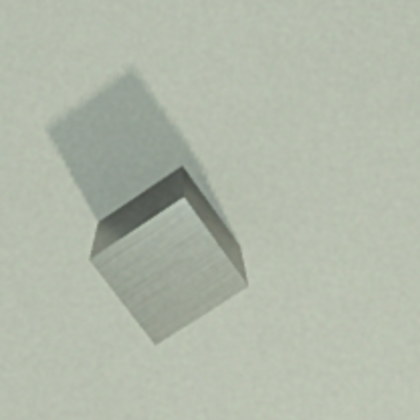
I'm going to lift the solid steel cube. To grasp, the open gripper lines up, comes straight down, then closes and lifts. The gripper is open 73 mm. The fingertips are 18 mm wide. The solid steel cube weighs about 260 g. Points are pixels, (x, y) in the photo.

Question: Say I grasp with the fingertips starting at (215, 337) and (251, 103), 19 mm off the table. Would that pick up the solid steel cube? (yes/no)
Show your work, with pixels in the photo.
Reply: Way in: clear.
The fingers overlap it by 13 mm from their tips.
They meet a corner or a slope.
That's too steep for friction to hold.
Answer: no
